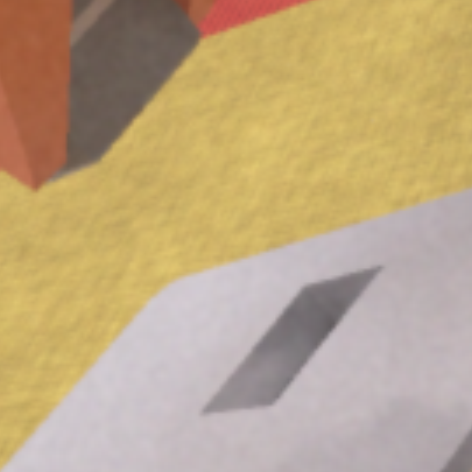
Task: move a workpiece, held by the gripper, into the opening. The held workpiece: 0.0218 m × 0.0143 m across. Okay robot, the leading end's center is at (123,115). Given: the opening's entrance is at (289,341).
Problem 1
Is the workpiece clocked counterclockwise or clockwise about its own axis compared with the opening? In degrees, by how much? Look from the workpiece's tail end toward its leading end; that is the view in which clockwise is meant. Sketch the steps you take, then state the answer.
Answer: Across its leading end, its midline runs from (72,173) to (171,59)
Matched to the opening, that would run from (73,173) to (170,59)
So it's rolled about 1° clockwise
Final answer: Clockwise, 1 degree
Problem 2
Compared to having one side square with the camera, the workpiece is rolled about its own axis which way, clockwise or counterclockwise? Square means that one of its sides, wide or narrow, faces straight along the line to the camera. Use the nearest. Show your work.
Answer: Across its leading end, its midline runs from (72,173) to (171,59)
Square to the camera, that would run from (60,173) to (187,55)
So it's rolled about 30° counterclockwise
Final answer: Counterclockwise
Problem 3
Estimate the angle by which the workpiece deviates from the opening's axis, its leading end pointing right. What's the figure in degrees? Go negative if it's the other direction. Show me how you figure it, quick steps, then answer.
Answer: Leading end at (123,115)
10 mm back along its center line: (66,51)
If it were straight, that would be at (67,49)
The difference has a component of 1.8 px left
At about 8.72 px/mm, that's 1.8 / 8.72 = 0.2 mm
Its tail end leans asin(0.2 / 10) = 1° that way, so its leading end points right
Final answer: 1
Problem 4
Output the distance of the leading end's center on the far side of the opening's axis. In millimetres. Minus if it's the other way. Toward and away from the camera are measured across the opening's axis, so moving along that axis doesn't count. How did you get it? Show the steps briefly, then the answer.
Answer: Leading end at (123,115), opening at (289,341)
Gap along the axis ≈ 35.1 mm
Pushed straight in, it lands at (306,328)
Its miss has a component of 0.6 px towards the camera
Scale that way ≈ 2.64 px/mm
Offset = 0.6 / 2.64 = 0.2 mm
Final answer: -0.2
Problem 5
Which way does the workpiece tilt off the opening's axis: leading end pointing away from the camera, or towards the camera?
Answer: Away
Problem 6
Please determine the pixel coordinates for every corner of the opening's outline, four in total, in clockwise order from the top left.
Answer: (304,285), (385,264), (273,405), (198,415)
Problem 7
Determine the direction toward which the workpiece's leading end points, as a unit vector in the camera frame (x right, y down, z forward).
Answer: [0.67, 0.67, 0.31]
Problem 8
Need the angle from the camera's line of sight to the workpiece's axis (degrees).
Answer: 79 degrees
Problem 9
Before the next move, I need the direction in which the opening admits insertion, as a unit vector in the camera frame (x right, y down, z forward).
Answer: [0.66, 0.70, 0.25]
